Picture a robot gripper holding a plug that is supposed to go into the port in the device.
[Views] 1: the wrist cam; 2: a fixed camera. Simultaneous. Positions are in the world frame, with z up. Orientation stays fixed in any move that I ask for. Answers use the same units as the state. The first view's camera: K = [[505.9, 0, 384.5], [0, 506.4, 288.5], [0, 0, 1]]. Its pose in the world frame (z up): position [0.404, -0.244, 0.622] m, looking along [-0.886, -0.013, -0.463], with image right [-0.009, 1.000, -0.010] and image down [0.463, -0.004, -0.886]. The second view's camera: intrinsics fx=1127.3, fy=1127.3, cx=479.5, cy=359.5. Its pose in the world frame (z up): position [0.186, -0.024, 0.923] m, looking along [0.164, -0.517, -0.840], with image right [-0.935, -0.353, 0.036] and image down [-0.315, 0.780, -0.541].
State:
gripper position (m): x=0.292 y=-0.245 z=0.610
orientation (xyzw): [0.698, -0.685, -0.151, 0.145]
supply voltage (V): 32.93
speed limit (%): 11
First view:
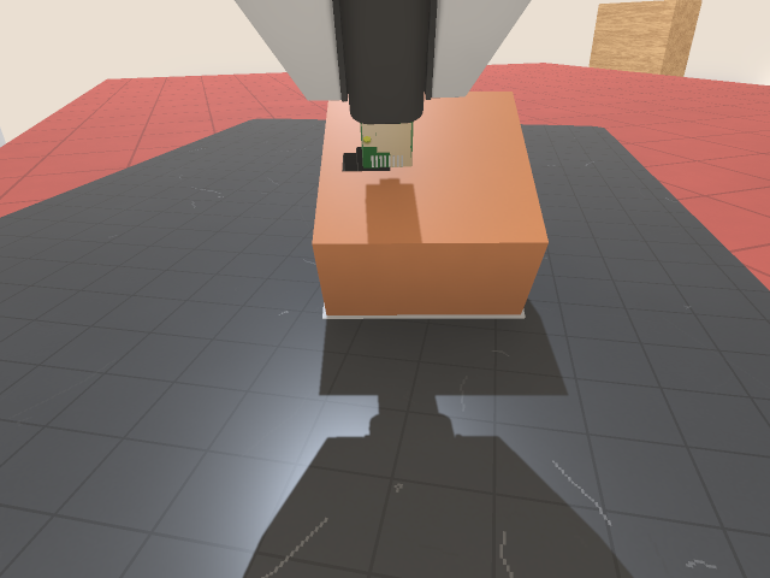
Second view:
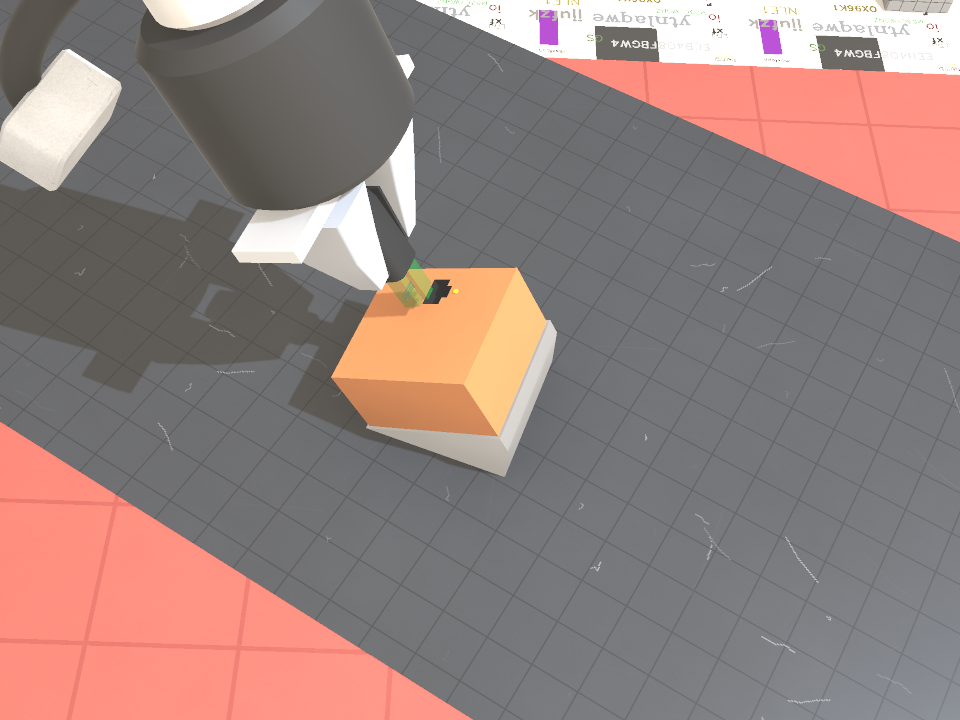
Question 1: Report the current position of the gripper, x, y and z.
x=0.292 y=-0.245 z=0.610
